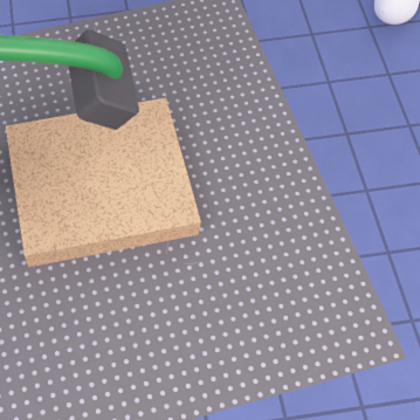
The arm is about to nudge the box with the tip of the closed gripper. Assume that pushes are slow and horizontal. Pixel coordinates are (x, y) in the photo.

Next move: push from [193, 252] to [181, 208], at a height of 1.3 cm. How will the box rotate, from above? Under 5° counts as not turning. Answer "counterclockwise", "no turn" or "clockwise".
counterclockwise

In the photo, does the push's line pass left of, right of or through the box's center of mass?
Right of it

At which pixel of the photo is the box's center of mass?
[99, 179]
